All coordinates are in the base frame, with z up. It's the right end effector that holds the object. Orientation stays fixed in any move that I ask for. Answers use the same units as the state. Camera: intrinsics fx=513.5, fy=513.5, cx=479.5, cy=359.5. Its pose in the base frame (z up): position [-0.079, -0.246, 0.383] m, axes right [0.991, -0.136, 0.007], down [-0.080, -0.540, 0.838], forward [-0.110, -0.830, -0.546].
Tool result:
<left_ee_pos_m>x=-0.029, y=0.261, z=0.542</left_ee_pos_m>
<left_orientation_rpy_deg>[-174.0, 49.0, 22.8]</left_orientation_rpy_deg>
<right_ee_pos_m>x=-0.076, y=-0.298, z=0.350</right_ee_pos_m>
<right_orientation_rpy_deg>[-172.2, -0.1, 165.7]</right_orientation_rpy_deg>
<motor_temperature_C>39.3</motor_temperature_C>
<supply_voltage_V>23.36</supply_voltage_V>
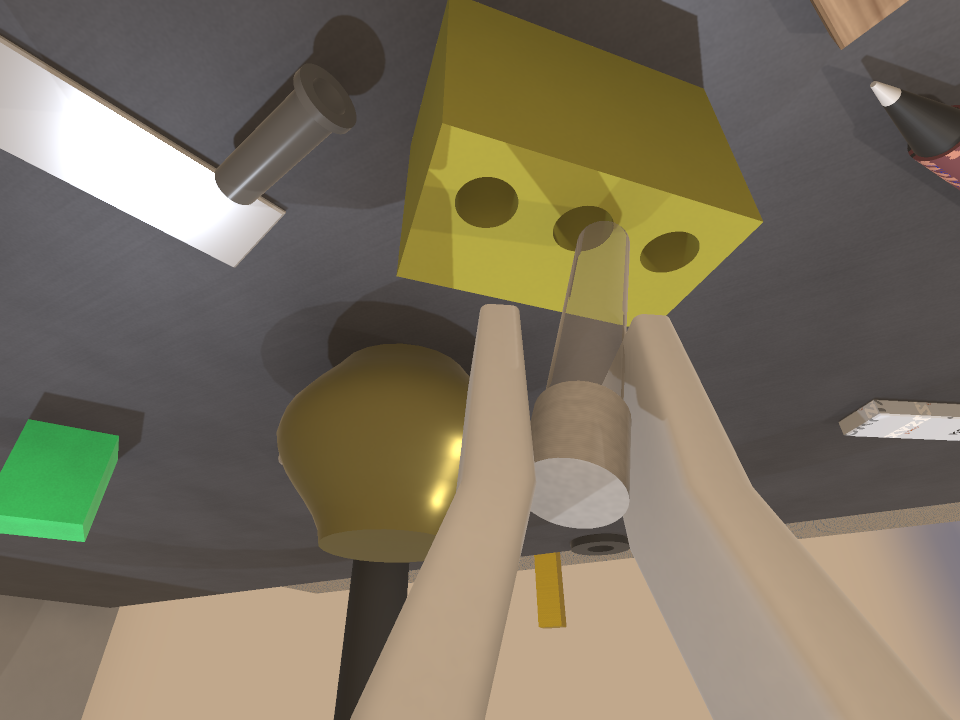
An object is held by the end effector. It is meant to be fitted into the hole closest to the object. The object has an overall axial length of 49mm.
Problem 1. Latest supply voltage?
23.36 V
